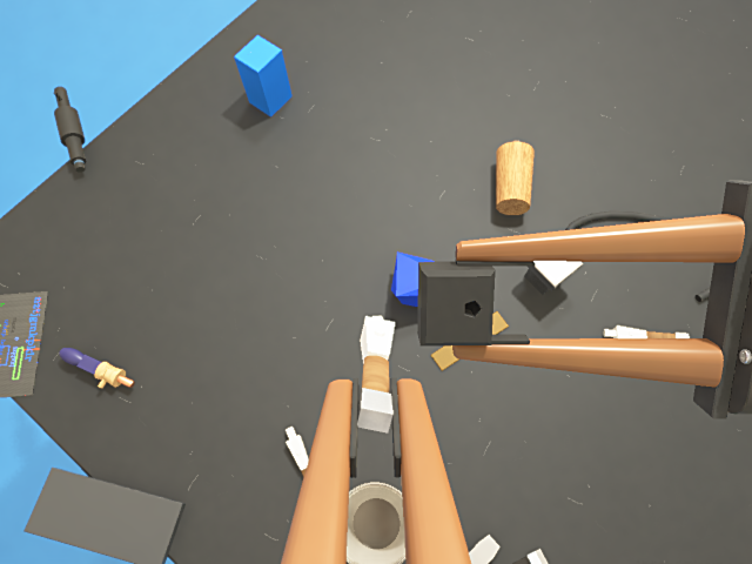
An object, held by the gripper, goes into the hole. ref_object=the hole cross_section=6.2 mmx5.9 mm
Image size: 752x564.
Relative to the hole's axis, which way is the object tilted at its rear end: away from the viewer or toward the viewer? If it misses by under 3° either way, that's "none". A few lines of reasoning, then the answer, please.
Tip at (377, 322)
50 mm back along its center line: (375, 393)
If it were straight, that would be at (379, 380)
The difference has a component of 11.2 px away from the viewer
At about 3.36 px/mm, that's 11.2 / 3.36 = 3.3 mm
Its rear end leans asin(3.3 / 50) = 4° that way, so its tip points toward the viewer
So: Away

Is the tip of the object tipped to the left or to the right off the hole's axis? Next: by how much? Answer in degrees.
Right, 2°

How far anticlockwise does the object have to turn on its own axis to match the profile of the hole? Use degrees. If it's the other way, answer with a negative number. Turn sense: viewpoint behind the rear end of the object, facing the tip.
13
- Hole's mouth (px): (472, 309)
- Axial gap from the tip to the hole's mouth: 0.3 mm
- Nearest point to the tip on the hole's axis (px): (472, 309)
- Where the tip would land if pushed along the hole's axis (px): (377, 321)
